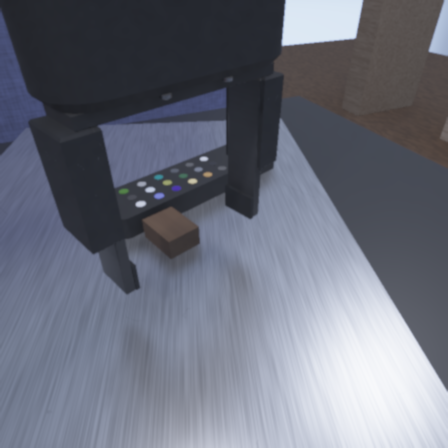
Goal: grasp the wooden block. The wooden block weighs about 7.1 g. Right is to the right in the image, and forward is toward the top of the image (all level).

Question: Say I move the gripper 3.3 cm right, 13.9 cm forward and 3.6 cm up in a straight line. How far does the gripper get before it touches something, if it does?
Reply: All the way
